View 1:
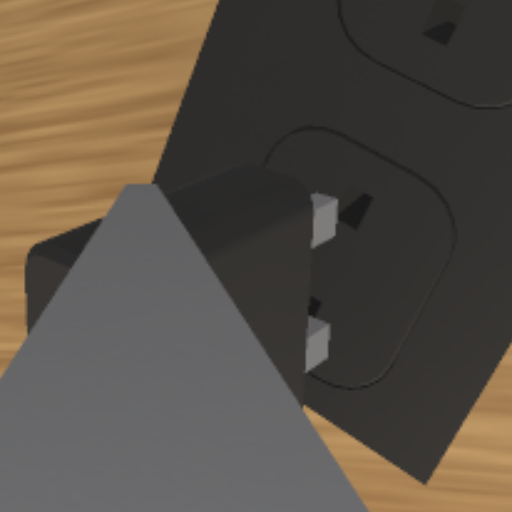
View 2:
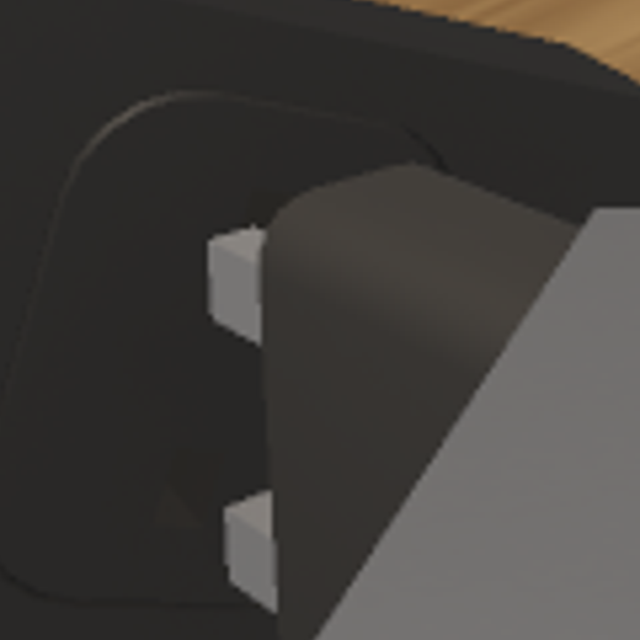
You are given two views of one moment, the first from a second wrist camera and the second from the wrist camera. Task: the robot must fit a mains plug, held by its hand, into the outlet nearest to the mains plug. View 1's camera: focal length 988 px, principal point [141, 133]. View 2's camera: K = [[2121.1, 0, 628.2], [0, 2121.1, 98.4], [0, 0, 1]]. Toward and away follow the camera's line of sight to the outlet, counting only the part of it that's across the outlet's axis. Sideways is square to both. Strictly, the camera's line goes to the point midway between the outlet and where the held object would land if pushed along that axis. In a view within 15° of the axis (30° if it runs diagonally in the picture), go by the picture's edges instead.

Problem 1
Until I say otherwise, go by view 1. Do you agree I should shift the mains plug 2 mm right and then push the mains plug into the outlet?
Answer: Not yet. That move goes the wrong way. Tilt the mains plug's rear end 11 deg right, pivoting on its tip. Roll it 19 deg clockwise, as seen from its rear end. Move the mains plug 2 mm left. Then guide it straight in.
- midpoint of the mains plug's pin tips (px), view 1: [323, 275]
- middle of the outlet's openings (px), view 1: [328, 260]
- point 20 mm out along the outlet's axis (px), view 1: [280, 303]
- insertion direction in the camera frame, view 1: [0.52, -0.22, 0.82]
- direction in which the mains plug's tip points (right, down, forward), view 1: [0.68, -0.22, 0.70]
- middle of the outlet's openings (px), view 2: [227, 361]
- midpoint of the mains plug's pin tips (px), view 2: [237, 405]
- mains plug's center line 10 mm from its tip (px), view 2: [313, 449]
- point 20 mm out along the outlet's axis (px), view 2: [330, 470]
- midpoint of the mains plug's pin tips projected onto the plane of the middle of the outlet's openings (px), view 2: [204, 369]
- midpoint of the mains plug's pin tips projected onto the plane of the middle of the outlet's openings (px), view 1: [338, 261]
